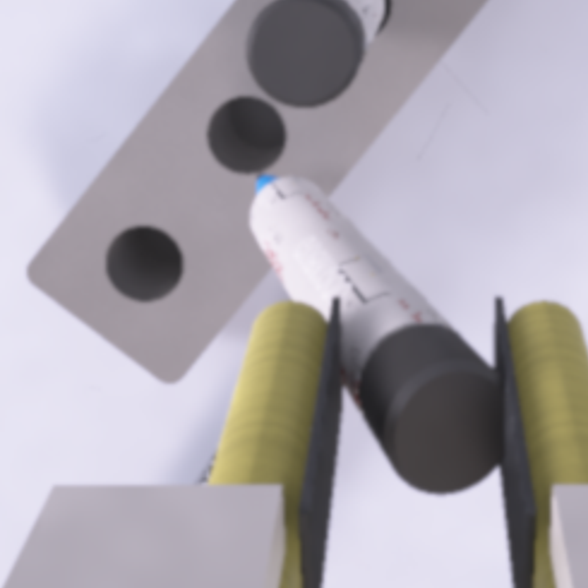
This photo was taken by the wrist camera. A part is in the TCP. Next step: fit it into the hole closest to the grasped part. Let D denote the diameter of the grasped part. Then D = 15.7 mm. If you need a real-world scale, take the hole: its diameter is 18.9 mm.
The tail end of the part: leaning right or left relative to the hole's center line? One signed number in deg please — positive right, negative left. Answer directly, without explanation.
17
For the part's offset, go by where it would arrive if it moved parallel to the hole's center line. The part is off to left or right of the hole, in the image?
Right
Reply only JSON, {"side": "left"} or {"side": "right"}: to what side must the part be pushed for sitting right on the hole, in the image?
{"side": "left"}
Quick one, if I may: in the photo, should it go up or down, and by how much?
Up, 9.0 mm
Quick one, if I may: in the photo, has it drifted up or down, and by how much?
Down, 9.0 mm
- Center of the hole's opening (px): [246, 135]
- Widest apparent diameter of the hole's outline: 80 px
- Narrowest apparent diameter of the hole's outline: 78 px
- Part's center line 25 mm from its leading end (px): [278, 201]
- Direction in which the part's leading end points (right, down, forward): [-0.30, -0.09, 0.95]
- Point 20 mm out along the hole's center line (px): [232, 152]
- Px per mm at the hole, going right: 4.2
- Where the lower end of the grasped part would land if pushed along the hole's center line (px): [262, 172]
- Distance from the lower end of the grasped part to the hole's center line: 9.7 mm
